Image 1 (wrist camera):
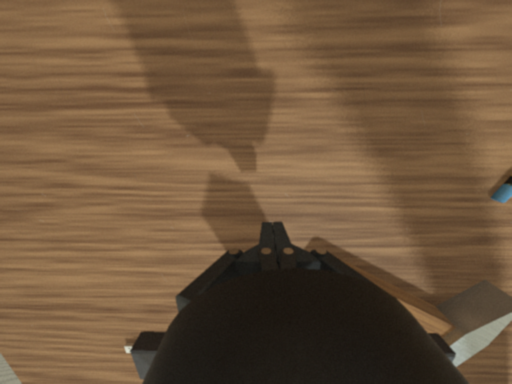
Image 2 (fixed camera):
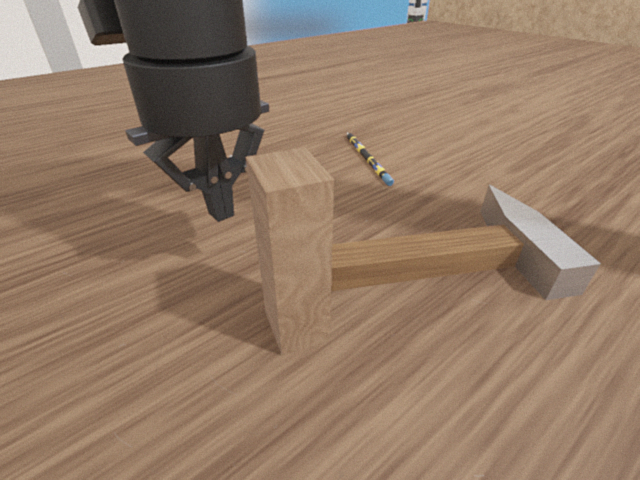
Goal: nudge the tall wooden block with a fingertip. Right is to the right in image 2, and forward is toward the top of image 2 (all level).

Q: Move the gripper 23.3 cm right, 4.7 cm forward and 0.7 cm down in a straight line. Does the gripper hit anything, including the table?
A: No
